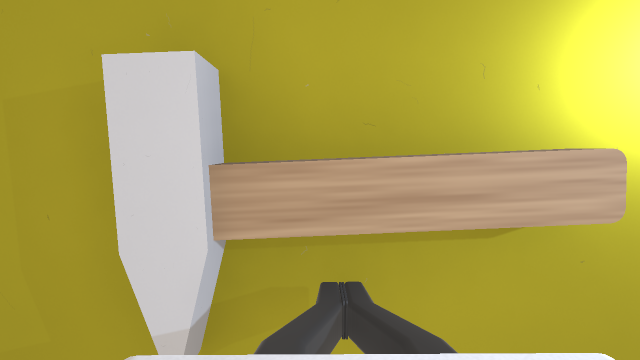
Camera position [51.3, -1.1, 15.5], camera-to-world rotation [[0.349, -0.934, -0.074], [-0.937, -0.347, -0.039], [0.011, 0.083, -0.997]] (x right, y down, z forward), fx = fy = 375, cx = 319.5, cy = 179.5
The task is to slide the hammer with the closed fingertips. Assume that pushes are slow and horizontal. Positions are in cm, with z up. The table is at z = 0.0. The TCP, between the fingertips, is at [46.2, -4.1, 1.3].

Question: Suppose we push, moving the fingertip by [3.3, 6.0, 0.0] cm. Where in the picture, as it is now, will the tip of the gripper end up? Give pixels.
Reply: [224, 166]

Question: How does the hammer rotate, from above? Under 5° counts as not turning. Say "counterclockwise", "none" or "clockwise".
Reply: counterclockwise

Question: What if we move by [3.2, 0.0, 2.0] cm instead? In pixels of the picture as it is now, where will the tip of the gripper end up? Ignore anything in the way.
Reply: [379, 234]

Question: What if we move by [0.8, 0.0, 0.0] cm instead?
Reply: [348, 279]

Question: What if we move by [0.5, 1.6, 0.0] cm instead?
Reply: [306, 271]
